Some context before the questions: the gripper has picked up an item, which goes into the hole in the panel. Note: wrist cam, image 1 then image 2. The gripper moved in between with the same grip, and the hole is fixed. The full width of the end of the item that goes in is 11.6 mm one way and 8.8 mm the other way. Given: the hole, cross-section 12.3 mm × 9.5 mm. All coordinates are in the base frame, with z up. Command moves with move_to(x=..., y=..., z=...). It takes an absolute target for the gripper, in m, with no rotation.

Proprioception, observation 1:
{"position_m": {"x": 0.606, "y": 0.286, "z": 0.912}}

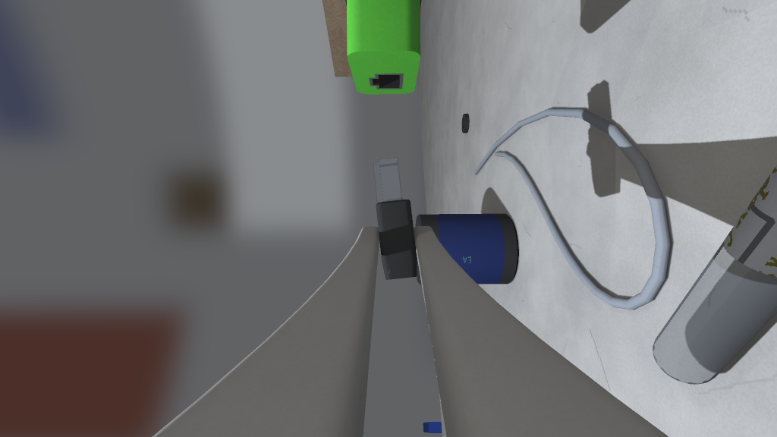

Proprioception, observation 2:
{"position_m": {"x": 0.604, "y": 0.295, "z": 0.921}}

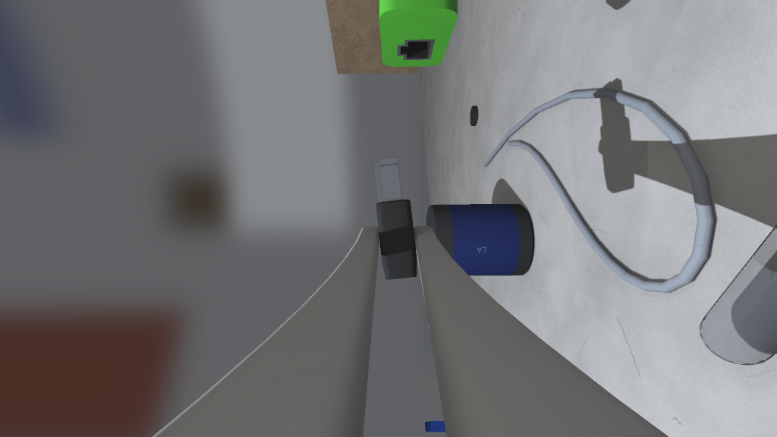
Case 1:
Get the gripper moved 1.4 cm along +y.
move_to(x=0.604, y=0.309, z=0.921)
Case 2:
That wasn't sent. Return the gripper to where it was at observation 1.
move_to(x=0.606, y=0.286, z=0.912)
